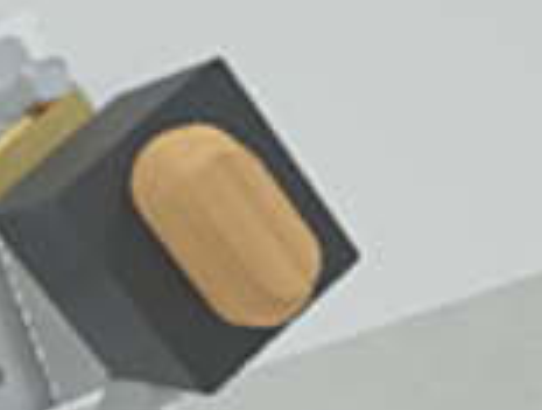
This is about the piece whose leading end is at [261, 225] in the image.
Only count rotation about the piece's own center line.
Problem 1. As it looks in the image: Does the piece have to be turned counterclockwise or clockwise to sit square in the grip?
Clockwise
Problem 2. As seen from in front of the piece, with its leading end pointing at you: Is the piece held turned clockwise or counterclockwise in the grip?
Counterclockwise
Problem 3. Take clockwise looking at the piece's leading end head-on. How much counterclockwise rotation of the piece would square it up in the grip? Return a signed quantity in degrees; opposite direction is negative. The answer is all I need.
-20
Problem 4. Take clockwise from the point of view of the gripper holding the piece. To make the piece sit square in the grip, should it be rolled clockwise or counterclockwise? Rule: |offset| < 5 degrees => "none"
Counterclockwise
